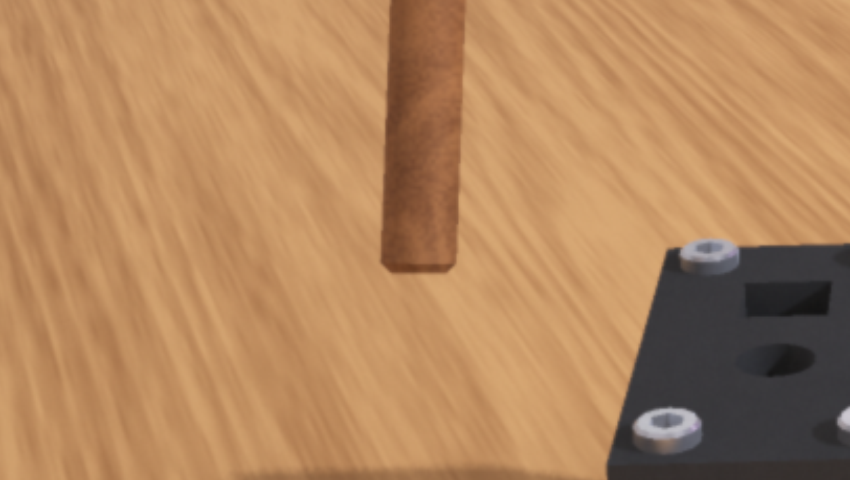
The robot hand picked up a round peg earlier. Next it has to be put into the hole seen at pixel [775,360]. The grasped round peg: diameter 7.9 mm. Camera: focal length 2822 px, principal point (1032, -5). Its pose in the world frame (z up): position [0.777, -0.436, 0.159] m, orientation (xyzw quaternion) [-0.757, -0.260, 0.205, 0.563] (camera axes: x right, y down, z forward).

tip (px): (418, 273)
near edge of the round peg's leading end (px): (417, 273)
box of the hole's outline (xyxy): [734, 343, 815, 376]
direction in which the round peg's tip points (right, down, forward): [-0.02, 1.00, -0.08]
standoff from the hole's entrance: 10.5 mm
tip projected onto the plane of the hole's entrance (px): (426, 364)
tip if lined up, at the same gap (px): (771, 268)
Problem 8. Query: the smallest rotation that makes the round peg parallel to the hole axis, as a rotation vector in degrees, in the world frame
[18, 11, 0]
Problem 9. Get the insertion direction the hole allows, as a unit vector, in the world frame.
[0.00, 0.00, -1.00]
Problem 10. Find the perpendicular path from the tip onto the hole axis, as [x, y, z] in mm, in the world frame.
[29.3, 23.0, 0.0]
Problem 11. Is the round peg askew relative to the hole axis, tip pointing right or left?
left
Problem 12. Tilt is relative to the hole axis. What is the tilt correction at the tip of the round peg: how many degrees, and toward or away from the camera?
20° away from the camera
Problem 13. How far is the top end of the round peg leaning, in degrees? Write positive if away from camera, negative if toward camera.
+20°
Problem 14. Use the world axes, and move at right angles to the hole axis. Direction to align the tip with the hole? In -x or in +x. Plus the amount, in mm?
+x, 29.3 mm
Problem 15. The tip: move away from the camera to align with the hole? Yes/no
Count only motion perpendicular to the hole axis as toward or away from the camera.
no
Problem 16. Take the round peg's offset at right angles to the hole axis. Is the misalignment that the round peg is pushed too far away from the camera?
Yes
